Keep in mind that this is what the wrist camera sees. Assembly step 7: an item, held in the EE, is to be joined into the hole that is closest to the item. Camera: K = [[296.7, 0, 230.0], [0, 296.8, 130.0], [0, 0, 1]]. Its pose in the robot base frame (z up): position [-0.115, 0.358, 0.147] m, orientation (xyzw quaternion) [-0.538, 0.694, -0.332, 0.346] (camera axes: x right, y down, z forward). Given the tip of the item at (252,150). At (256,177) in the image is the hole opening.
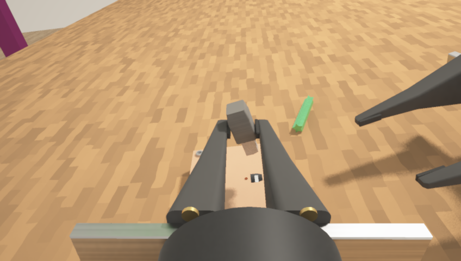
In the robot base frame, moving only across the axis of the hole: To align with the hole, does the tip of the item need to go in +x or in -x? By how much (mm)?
0.6 mm +x
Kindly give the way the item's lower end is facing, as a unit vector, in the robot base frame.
[0.05, -0.22, -0.97]
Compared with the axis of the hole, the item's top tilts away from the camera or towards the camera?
towards
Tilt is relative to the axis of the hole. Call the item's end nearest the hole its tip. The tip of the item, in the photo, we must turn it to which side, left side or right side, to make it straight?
left
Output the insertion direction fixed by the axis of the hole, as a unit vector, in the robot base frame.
[0.00, 0.00, -1.00]
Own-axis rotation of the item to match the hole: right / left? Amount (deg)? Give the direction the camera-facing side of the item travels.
Unclear from this view: somewhere between 14° left and 14° right. A closer look or another angle would help.
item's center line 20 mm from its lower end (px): (242,125)
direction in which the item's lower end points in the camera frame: [0.32, 0.74, 0.59]
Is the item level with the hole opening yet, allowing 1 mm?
no
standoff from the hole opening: 22.9 mm
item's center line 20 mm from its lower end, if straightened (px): (249,121)
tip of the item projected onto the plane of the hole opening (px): (255,178)
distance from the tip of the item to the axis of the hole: 1.2 mm
